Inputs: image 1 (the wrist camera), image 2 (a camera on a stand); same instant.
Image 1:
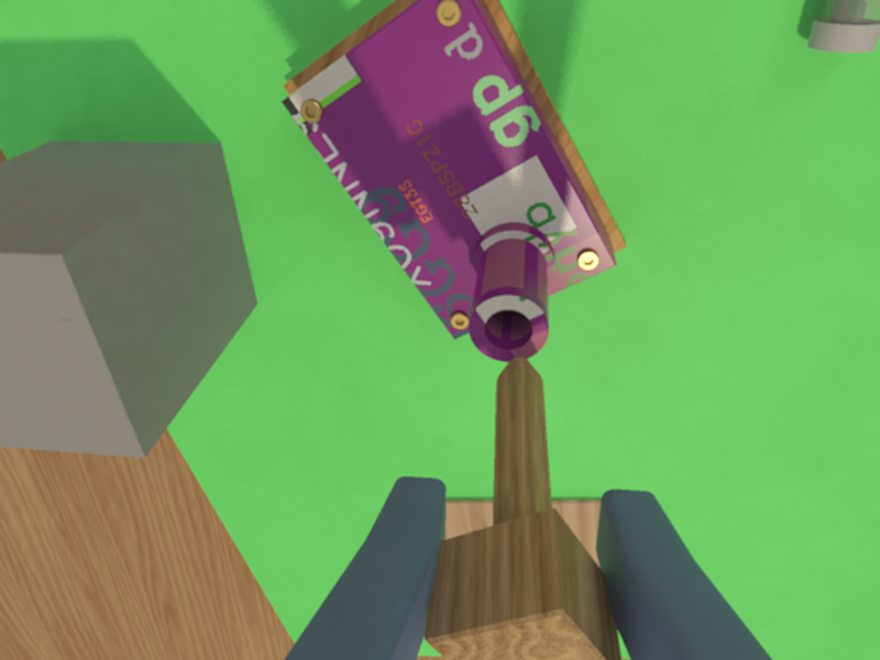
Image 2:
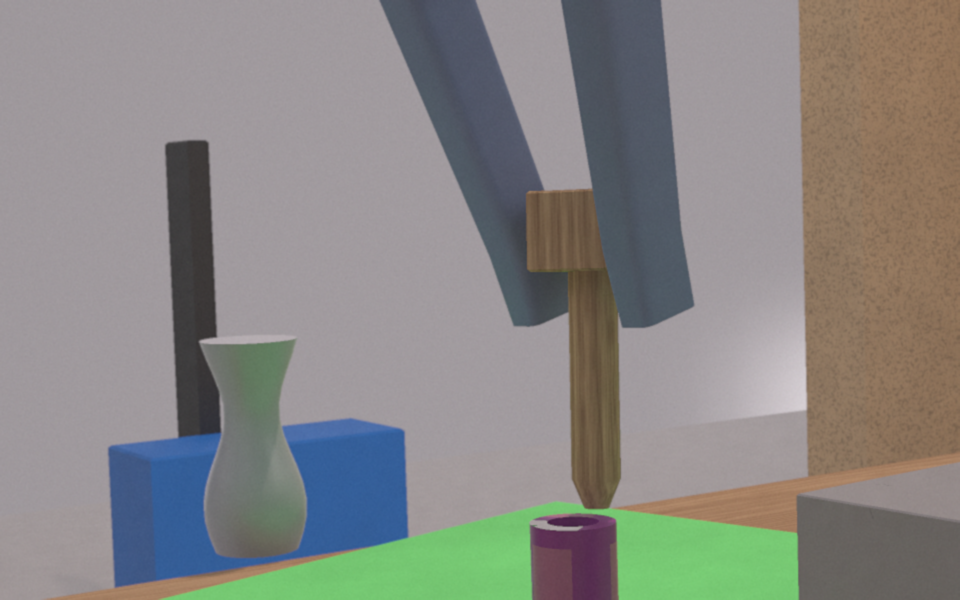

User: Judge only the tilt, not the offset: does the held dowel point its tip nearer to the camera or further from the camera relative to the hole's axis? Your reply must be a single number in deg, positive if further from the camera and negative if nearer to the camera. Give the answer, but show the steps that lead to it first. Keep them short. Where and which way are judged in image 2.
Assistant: If it were straight, the held dowel would be seen about 79° from end-on
It's seen about 83° from end-on
Its tail end leans 83 - 79 = 4° further from the camera, so its tip points nearer to the camera
Final answer: -4

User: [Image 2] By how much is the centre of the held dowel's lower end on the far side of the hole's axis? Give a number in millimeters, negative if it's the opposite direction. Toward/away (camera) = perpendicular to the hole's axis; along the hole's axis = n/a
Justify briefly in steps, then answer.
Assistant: Image 2: tip at (596, 507), hole at (573, 521)
Image 1: tip at (519, 366), hole at (508, 330)
Let g be the gap along the axis, d the offset away from image 2's camera, and s the offset to the right in image 2
s ≈ 4.8 mm
In image 2 it looks 2.6 mm out along the axis: 0.98 g + 0.2 d = 2.6
In image 1 it looks 2.9 mm across the axis (right is positive): 0.78 d - 0.63 s = 2.9
Solving: g = 1.1 mm, d = 7.6 mm
Final answer: 7.6

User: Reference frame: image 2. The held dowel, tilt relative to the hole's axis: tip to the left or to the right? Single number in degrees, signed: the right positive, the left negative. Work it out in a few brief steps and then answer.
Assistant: Tip at (596, 507)
50 mm back along its center line: (592, 259)
If it were straight, that would be at (589, 260)
The difference has a component of 2.8 px to the right
At about 5.0 px/mm, that's 2.8 / 5.0 = 0.6 mm
Its tail end leans asin(0.6 / 50) = 1° that way, so its tip points to the left
Final answer: -1
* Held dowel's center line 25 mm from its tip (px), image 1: (521, 451)
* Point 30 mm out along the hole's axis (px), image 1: (501, 424)
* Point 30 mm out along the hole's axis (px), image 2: (568, 370)
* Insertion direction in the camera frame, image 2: [0.03, 1.00, 0.07]
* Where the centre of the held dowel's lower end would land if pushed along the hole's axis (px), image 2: (596, 513)
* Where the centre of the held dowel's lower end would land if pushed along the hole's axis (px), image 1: (519, 362)

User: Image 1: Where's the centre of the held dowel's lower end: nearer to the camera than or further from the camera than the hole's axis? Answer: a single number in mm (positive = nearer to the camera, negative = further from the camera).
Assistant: -8.5

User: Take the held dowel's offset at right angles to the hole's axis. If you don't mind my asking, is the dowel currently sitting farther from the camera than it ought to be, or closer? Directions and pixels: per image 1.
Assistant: farther
